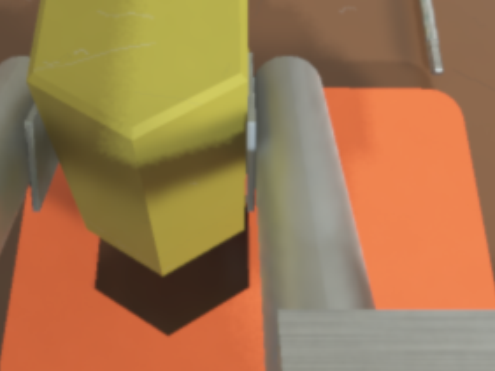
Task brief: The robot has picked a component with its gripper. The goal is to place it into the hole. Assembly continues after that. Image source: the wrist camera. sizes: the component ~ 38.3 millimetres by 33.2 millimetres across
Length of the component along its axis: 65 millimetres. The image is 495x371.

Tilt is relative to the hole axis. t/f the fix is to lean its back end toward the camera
true
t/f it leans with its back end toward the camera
false
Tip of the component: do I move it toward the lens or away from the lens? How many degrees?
Away from the lens, 2°
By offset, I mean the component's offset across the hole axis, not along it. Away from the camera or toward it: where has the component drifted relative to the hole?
Away from it
